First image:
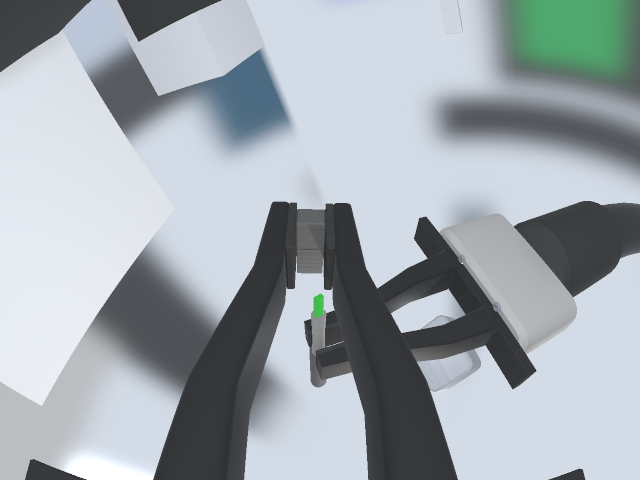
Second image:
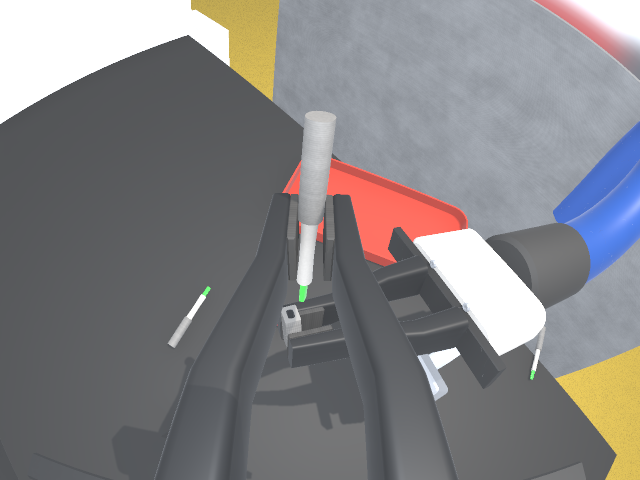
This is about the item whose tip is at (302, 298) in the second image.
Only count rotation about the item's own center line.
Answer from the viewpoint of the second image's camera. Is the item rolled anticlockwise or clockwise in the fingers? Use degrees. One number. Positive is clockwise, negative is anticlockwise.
18
